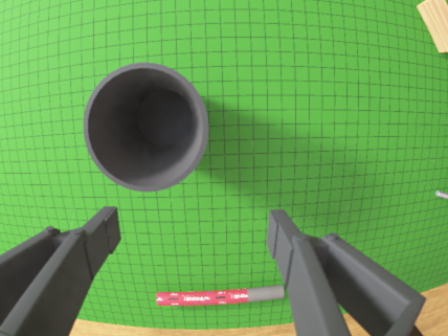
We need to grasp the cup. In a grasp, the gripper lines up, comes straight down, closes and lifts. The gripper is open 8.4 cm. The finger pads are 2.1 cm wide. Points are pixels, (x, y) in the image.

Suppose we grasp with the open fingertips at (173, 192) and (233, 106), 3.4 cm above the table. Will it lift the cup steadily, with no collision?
No
